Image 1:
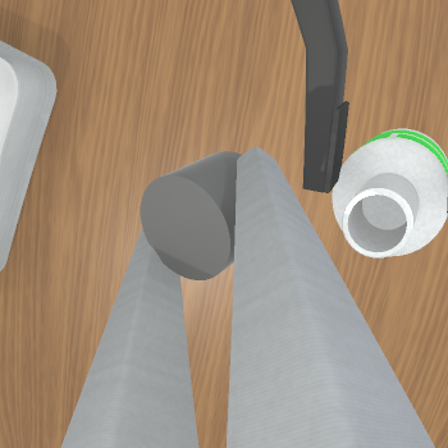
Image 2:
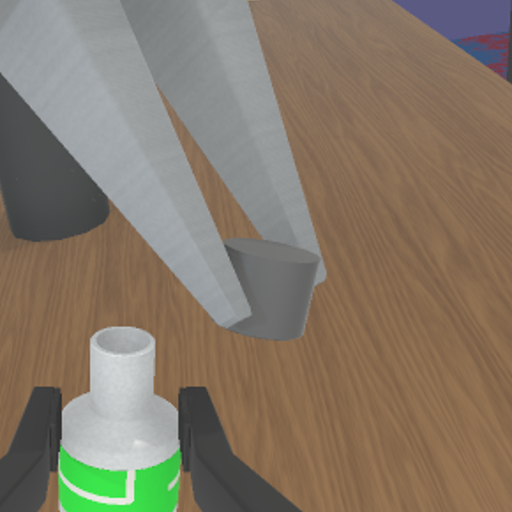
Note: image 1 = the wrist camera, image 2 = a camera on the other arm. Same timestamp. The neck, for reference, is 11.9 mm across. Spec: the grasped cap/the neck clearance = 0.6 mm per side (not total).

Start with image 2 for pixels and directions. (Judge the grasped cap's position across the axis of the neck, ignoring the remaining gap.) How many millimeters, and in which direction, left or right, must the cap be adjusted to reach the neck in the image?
24 mm, left

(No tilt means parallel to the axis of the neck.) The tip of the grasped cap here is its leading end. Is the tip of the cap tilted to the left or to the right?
The tip is tilted to the left.

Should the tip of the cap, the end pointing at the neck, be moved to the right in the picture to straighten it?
Yes

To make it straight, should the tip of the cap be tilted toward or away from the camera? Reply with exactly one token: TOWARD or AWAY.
AWAY

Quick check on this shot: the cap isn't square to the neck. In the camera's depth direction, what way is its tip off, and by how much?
Toward the camera, 10°

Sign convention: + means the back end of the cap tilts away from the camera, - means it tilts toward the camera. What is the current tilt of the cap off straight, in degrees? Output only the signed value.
+10
